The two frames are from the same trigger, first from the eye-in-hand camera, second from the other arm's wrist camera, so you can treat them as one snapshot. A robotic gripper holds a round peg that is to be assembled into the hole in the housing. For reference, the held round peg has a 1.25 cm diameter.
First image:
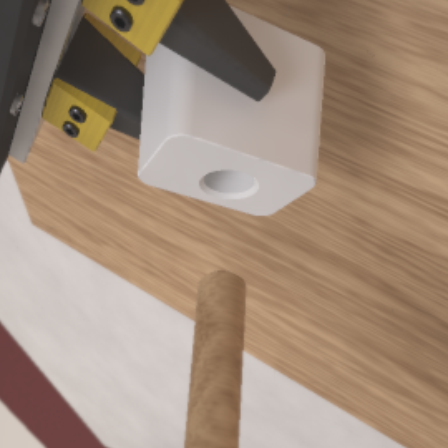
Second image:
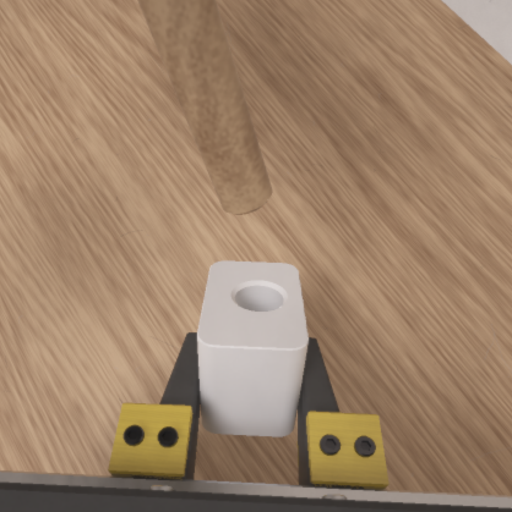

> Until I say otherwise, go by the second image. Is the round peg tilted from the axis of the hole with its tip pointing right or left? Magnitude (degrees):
Right, 19 degrees
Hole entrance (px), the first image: (228, 185)
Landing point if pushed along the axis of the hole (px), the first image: (229, 177)
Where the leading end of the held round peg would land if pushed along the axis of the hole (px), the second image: (244, 298)
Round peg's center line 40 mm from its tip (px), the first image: (212, 423)
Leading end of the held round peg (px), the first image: (222, 283)
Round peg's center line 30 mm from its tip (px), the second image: (200, 66)

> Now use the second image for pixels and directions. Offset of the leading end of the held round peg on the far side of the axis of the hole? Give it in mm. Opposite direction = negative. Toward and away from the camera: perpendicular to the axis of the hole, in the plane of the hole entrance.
-2.0

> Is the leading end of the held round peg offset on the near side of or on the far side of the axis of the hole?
Near side
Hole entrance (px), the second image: (259, 295)
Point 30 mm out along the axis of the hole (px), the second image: (265, 190)
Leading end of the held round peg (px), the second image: (248, 202)
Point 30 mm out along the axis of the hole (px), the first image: (221, 297)

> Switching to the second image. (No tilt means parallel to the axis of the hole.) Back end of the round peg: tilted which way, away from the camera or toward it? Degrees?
Toward the camera, 10°

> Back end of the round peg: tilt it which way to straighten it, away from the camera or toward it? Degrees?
Away from the camera, 10°
